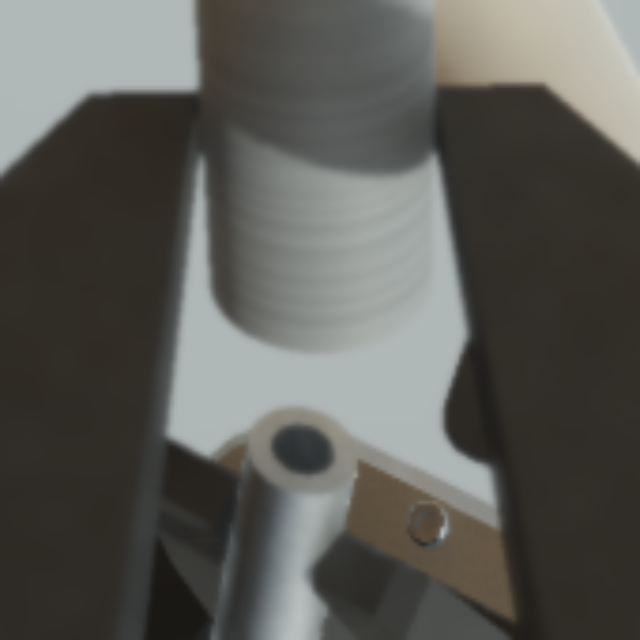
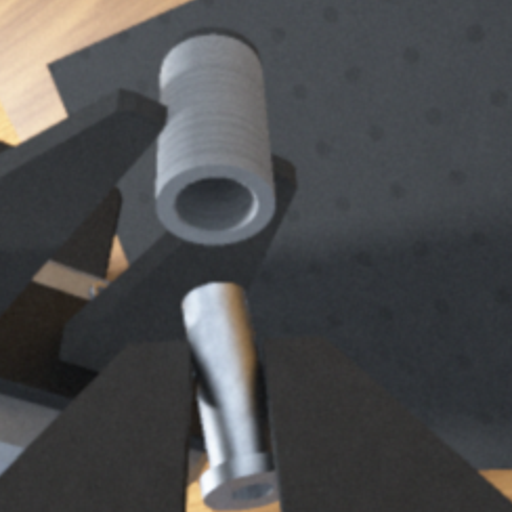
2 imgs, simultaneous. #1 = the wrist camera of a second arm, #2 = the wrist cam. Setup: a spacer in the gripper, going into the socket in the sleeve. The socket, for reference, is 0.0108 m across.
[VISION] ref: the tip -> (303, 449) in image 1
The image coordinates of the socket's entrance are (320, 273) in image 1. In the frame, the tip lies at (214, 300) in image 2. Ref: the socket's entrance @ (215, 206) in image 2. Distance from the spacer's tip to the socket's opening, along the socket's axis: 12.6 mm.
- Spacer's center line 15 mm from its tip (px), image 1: (272, 602)
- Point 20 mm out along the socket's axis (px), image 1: (326, 491)
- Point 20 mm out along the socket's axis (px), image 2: (219, 333)
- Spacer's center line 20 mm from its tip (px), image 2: (245, 457)
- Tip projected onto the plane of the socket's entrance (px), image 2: (212, 224)
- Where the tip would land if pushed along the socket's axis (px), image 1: (298, 306)

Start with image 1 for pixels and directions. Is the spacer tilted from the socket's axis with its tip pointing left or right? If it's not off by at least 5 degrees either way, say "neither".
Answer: Right

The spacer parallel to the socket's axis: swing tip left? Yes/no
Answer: Yes

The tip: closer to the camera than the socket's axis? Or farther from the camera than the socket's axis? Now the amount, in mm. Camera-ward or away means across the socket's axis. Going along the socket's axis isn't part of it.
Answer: Closer, 3.4 mm

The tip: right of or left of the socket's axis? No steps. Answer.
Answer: Left

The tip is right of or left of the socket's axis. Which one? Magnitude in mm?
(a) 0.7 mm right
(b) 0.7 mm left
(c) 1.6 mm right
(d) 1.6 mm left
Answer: d
